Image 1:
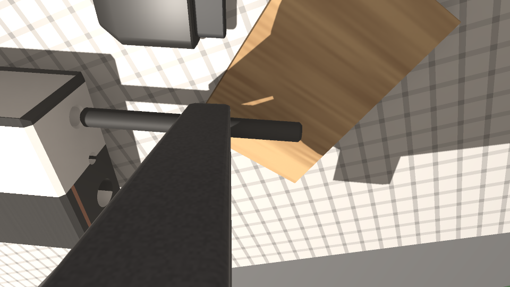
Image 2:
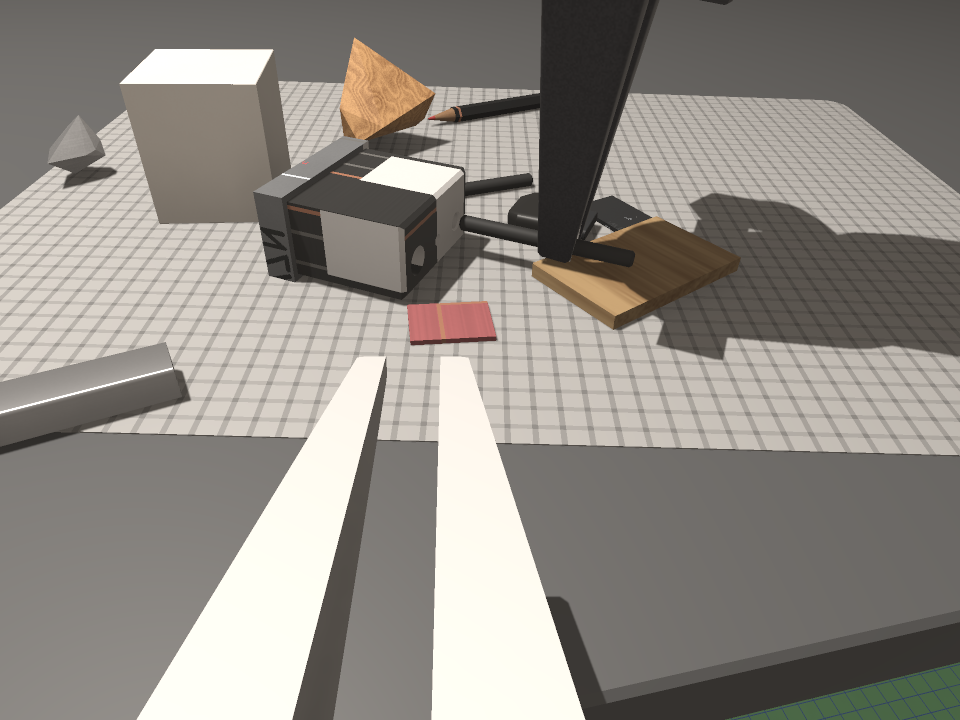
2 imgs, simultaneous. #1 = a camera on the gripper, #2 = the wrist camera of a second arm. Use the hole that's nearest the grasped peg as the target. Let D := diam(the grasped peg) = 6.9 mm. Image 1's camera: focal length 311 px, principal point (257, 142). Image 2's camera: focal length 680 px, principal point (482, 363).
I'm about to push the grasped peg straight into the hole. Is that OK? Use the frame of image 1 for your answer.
Yes. It's lined up and straight, so push it straight in.
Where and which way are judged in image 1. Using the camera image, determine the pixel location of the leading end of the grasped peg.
(84, 117)
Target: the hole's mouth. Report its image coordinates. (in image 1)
(77, 116)
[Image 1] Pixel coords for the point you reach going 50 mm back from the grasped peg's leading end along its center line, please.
(225, 126)
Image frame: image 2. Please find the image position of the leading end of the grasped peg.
(461, 222)
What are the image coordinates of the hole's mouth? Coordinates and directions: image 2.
(455, 221)
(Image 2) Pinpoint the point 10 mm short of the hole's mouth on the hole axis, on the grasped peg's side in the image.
(477, 225)
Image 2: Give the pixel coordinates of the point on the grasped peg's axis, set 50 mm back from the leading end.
(571, 246)
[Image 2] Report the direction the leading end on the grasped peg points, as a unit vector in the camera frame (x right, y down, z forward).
[-0.93, -0.26, 0.27]
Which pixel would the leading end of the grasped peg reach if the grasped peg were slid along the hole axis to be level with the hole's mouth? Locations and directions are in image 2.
(456, 221)
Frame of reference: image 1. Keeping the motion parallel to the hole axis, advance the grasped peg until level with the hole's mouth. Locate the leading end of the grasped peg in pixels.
(77, 116)
